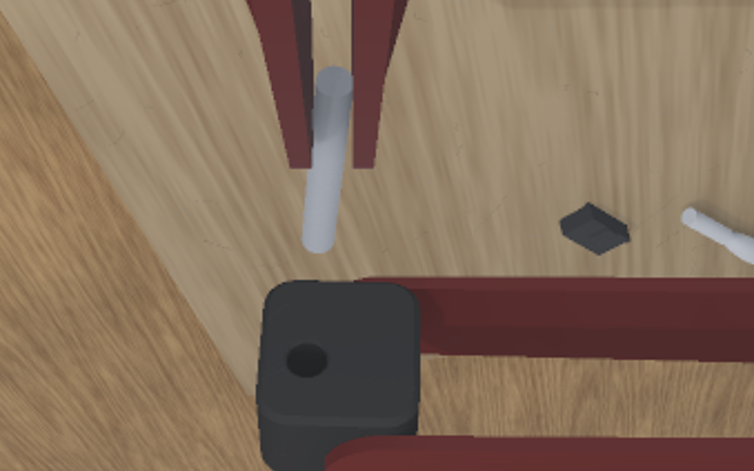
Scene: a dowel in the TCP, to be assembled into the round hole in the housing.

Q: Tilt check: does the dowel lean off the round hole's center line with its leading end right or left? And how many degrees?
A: left, 4°
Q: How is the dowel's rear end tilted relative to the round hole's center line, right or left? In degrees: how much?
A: right, 4°
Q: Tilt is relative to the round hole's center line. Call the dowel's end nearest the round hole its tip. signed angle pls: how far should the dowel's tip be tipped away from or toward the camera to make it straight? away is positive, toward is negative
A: -9°
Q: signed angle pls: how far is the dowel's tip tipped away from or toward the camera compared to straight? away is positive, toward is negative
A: +9°
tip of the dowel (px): [318, 239]
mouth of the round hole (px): [307, 358]
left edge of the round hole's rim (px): [286, 359]
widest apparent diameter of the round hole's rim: 41 px
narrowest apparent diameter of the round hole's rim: 34 px
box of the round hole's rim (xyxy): [286, 341, 327, 375]
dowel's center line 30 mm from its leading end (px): [331, 110]
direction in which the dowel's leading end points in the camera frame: [-0.08, 0.50, 0.86]
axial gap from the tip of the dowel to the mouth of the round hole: 28.7 mm
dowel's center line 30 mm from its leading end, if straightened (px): [314, 78]
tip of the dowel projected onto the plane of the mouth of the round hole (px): [320, 359]
